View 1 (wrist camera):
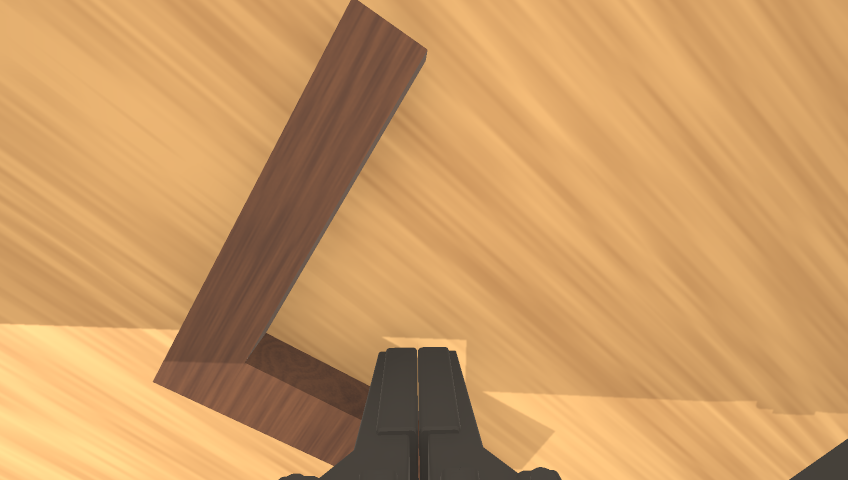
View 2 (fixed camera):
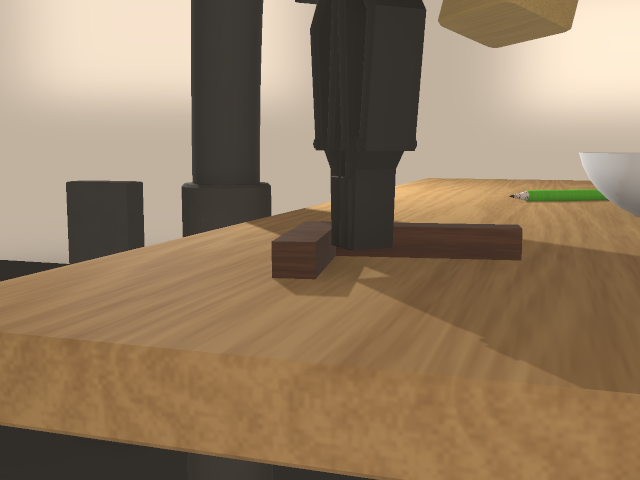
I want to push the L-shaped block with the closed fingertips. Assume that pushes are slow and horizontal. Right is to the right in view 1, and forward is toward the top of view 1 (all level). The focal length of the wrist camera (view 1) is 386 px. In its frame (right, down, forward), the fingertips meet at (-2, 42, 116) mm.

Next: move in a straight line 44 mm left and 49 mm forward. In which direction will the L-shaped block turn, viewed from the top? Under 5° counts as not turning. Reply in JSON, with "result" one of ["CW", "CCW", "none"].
{"result": "CCW"}

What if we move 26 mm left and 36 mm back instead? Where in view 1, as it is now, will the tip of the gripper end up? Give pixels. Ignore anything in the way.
(339, 475)
